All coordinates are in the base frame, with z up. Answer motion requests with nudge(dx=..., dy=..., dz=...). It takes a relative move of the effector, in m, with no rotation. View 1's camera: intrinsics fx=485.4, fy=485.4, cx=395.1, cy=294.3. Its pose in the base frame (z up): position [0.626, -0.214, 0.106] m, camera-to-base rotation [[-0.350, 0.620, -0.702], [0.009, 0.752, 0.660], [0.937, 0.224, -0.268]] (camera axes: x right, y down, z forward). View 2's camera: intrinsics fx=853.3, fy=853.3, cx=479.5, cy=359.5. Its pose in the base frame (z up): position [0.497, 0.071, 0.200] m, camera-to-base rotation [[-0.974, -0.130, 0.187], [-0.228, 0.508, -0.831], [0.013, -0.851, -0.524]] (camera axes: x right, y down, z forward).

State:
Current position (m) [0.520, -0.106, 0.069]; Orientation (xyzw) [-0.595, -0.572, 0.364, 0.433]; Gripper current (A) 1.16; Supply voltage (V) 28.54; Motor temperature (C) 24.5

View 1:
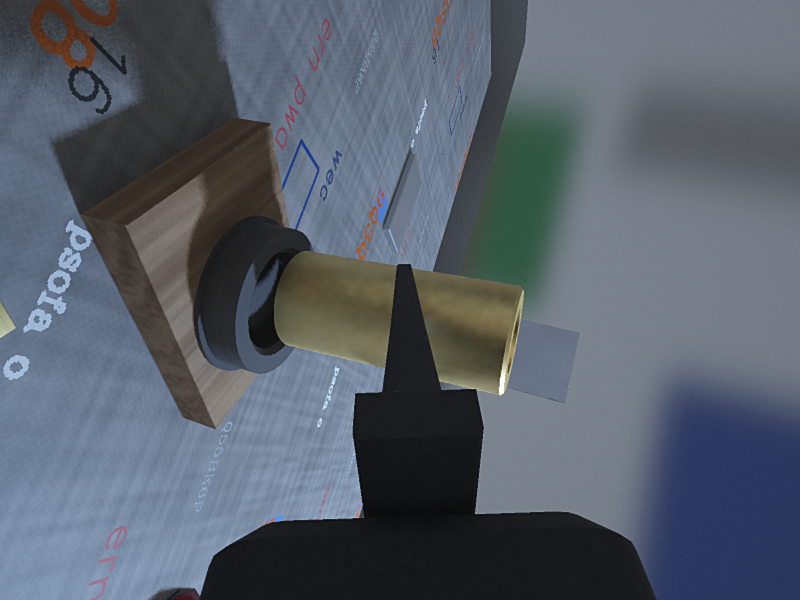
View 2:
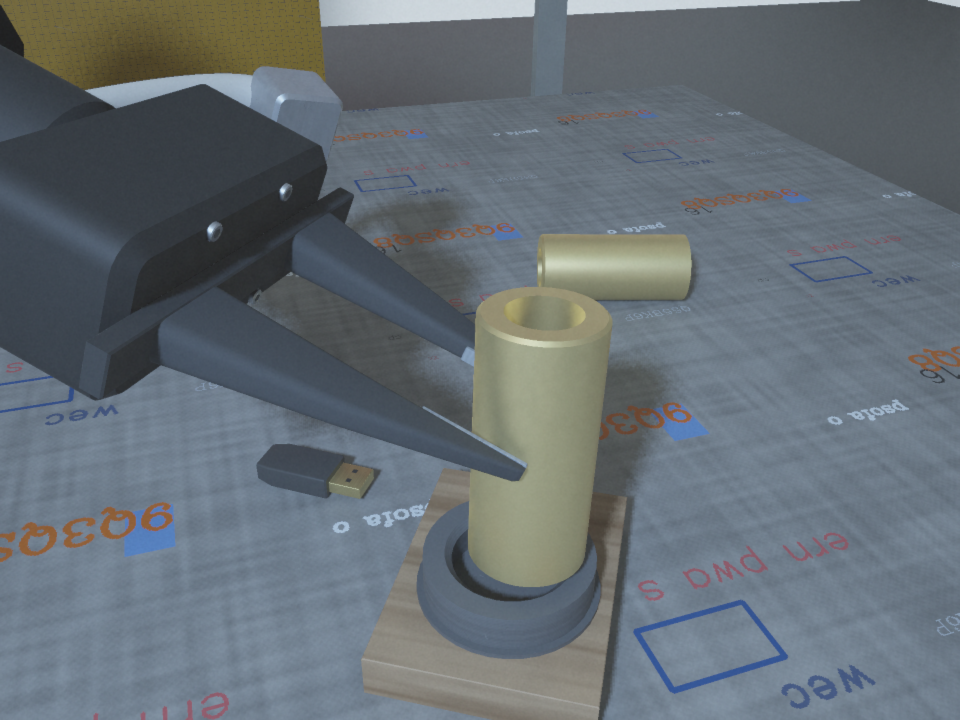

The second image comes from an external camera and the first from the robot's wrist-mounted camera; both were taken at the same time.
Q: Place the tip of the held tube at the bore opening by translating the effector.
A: nudge(dx=0.005, dy=-0.001, dz=-0.005)
